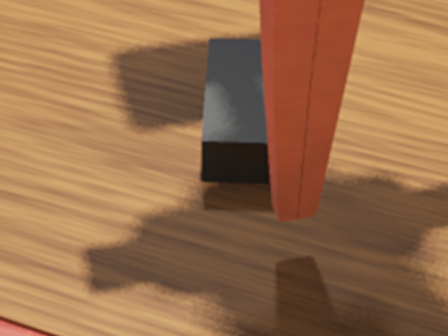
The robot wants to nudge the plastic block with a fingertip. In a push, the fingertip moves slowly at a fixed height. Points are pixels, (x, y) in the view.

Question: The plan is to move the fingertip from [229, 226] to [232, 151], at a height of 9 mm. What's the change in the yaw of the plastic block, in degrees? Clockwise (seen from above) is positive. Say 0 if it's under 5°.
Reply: 0
